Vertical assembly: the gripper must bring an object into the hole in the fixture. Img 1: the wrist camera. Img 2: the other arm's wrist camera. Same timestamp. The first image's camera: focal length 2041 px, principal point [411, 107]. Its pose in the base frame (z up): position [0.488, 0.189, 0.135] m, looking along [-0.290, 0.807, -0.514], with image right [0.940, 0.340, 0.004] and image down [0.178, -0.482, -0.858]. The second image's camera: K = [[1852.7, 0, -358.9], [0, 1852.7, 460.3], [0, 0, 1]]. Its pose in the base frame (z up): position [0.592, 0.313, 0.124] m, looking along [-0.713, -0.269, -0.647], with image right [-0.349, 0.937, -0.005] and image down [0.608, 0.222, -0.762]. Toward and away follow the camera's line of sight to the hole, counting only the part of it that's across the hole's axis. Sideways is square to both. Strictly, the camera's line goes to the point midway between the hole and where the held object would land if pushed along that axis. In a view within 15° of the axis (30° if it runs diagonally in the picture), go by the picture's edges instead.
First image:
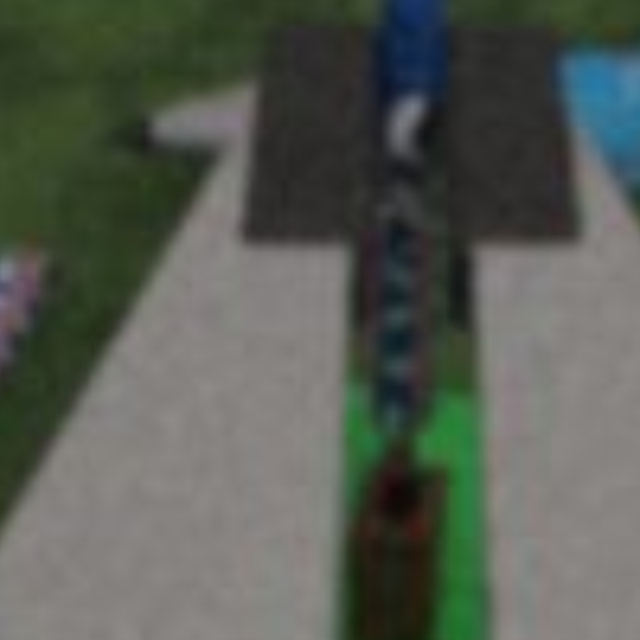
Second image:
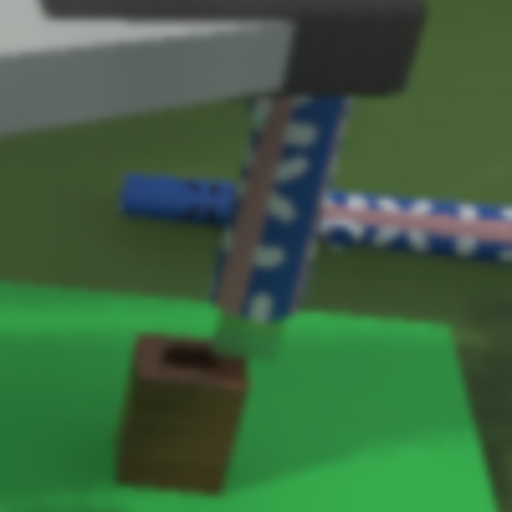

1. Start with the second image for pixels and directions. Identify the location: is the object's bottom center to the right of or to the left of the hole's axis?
right
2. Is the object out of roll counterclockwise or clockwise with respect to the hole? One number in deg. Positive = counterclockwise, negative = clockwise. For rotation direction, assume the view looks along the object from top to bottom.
-2
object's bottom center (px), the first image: [402, 452]
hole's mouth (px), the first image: [399, 497]
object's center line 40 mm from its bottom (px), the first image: [412, 48]
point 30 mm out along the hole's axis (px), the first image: [400, 202]
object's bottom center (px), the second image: [241, 347]
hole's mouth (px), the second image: [192, 357]
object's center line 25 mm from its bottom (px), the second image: [302, 114]
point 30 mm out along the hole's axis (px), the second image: [259, 71]
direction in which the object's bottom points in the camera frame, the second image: [0.01, 0.75, 0.66]
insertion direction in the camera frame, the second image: [0.01, 0.76, 0.65]
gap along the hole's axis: 1.3 mm
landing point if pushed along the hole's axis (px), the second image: [238, 358]
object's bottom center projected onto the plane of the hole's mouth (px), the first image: [402, 463]
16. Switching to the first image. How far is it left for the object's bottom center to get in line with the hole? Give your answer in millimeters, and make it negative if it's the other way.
0.2
